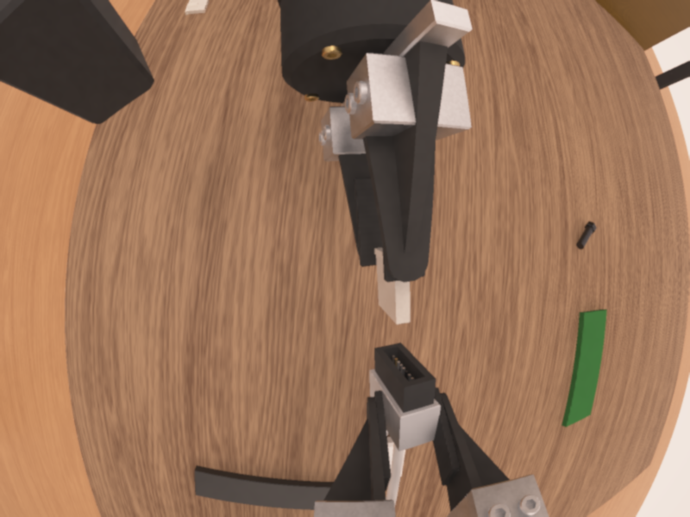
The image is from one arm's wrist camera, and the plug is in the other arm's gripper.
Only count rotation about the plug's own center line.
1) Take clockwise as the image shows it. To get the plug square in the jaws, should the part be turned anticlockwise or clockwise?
Anticlockwise
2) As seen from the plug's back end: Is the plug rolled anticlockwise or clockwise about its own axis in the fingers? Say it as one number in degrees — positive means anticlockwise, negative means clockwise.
-4
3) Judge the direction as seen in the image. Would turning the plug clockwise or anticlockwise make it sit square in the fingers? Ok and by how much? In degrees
Anticlockwise, 4°
